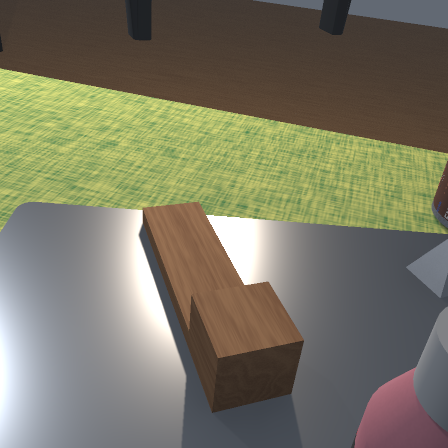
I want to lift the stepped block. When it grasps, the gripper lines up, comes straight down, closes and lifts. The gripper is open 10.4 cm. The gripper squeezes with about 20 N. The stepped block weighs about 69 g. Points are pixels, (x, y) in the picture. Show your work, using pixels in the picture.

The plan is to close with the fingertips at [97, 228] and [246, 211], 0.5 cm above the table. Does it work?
Way in: clear.
The fingers overlap it by 0.6 cm from their tips.
Width at the pads: 3.9 cm
Once gripped, the pads press on it head-on.
Weight: about 69 g
Center of mass: [216, 300], 9.0 cm horizontally from the middle of where it's gripped
The pads can hold that.
Answer: Yes.
